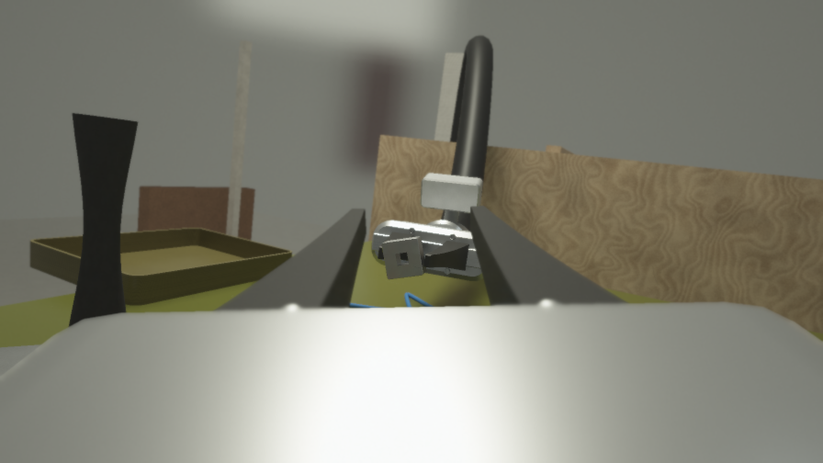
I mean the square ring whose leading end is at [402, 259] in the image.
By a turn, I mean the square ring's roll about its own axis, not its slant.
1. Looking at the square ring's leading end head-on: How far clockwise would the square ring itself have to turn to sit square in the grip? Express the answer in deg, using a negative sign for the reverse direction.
17
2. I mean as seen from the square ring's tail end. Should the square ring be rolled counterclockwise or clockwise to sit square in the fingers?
counterclockwise
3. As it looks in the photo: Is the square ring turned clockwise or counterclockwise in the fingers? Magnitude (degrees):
counterclockwise, 17 degrees
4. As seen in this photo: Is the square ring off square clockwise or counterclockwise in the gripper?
counterclockwise
